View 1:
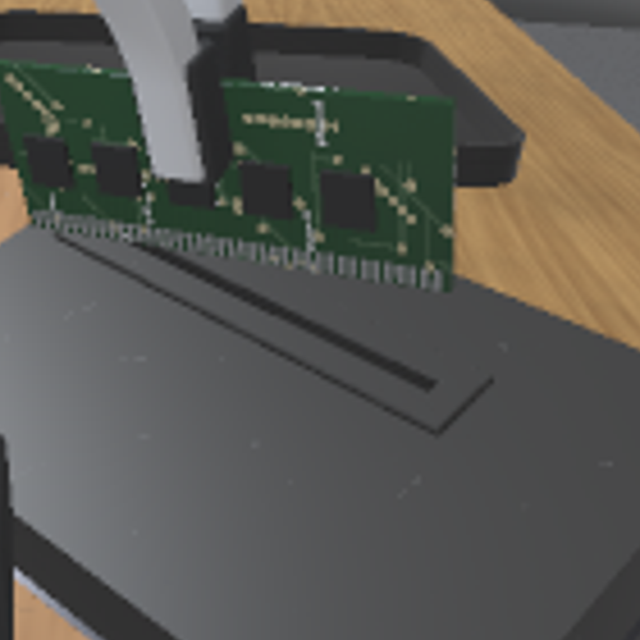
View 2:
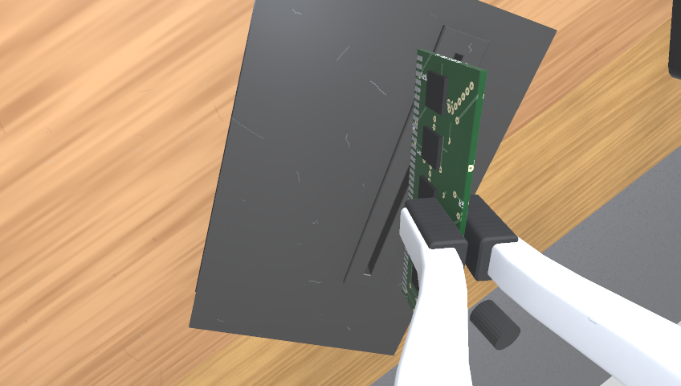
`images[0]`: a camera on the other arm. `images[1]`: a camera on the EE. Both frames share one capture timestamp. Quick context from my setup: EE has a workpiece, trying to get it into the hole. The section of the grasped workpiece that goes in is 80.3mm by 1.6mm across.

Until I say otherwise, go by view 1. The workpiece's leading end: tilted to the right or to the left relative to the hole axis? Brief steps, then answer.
Leading end at (224, 255)
10 mm back along its center line: (218, 204)
If it were straight, that would be at (216, 207)
The difference has a component of 2.4 px to the right
At about 5.98 px/mm, that's 2.4 / 5.98 = 0.4 mm
Its tail end leans asin(0.4 / 10) = 2° that way, so its leading end points to the left
Answer: left
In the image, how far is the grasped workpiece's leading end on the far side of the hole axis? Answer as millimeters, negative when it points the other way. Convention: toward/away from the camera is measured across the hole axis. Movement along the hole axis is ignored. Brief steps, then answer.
View 1: leading end at (224, 255), hole at (247, 295)
View 2: leading end at (410, 186), hole at (407, 178)
Let g be the gap along the axis, d the offset away from view 1's camera, and s the offset to the right in view 1
s ≈ -2.7 mm
In view 1 it looks 7.5 mm out along the axis: 0.78 g + 0.63 d + 0.01 s = 7.5
In view 2 it looks -0.7 mm across the axis (right is positive): 1.0 d - 0.02 s = -0.7
Solving: g = 10.3 mm, d = -0.8 mm
Answer: -0.8
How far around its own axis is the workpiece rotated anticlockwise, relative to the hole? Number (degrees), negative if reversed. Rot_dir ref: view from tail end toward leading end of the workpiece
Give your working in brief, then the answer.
Across its leading end, its midline runs from (41, 225) to (441, 289)
Matched to the hole, that would run from (83, 195) to (404, 330)
So it's rolled about 19° anticlockwise
Answer: 19
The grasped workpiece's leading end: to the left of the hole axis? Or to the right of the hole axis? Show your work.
Leading end at (224, 255), hole at (247, 295)
Gap along the axis ≈ 10.3 mm
Pushed straight in, it lands at (232, 300)
Its miss has a component of 15.2 px to the left
Scale that way ≈ 5.59 px/mm
Offset = 15.2 / 5.59 = 2.7 mm
Answer: left
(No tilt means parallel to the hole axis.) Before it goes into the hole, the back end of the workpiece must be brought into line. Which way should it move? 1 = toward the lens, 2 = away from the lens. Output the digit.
1
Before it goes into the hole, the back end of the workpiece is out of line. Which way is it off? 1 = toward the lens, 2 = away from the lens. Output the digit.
2
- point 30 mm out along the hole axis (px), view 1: (223, 152)
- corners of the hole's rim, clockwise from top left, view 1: (97, 227), (106, 220), (435, 379), (425, 389)
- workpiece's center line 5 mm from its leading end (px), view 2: (416, 194)
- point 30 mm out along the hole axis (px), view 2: (437, 225)
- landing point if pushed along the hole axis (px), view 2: (402, 173)
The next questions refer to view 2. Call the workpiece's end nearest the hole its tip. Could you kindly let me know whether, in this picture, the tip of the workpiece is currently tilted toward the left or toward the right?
The tip is tilted toward the left.
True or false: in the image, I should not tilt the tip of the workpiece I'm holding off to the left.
True
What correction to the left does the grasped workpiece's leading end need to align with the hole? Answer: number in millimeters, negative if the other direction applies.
-2.0
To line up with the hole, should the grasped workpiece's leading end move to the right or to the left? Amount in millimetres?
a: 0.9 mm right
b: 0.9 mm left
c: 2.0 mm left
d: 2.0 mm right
d
